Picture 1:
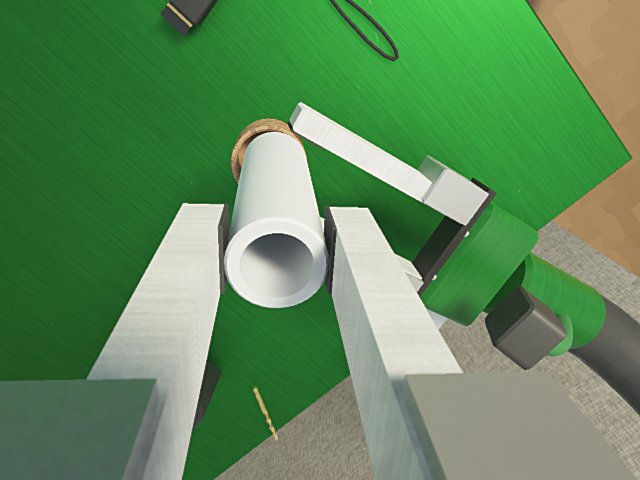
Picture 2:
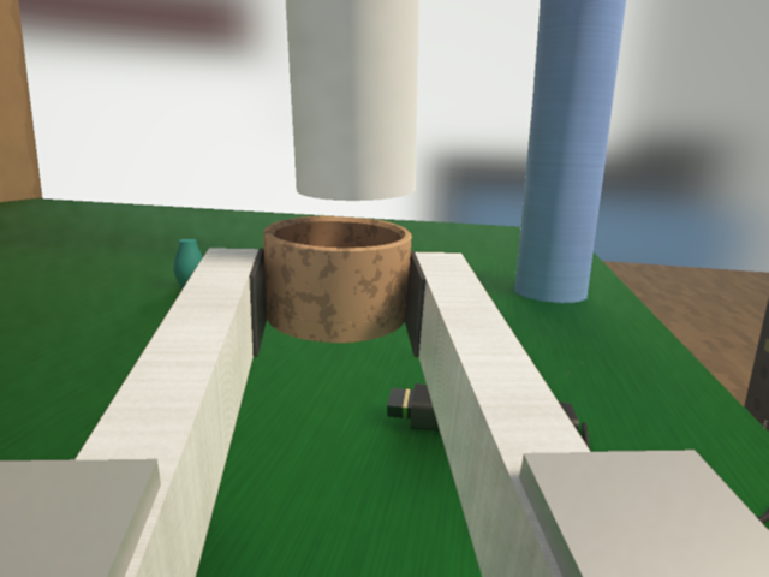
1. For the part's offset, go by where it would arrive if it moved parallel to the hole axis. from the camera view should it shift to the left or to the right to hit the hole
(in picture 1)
to the left

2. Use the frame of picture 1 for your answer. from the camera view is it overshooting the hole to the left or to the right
to the right

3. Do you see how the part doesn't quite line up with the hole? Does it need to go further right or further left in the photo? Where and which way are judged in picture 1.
It needs to go further left.

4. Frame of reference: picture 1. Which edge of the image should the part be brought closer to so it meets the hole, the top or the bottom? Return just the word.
bottom

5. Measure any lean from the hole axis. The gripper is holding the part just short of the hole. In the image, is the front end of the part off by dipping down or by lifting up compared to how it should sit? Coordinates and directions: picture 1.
up

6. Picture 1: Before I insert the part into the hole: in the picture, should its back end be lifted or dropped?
Lifted
